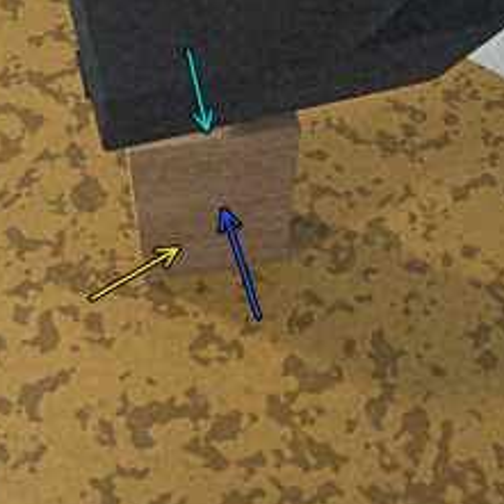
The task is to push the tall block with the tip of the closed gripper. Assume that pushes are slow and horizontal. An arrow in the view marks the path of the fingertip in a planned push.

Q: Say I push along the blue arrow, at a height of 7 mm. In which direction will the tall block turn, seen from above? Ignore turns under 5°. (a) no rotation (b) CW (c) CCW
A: c
